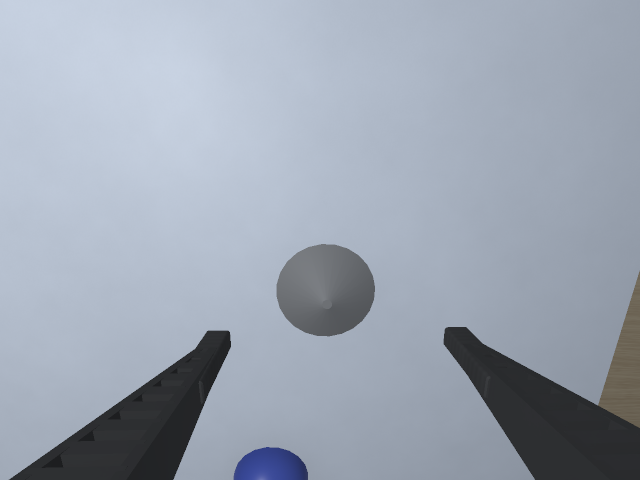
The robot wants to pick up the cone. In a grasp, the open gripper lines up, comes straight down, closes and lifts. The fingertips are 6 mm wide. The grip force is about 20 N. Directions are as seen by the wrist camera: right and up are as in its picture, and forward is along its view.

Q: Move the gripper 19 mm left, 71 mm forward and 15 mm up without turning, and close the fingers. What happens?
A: It slips out of the fingers as they lift.

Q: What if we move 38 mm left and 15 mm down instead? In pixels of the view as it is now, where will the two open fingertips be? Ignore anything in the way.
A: (144, 374) and (357, 370)

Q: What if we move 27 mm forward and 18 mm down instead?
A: (246, 355) and (421, 352)
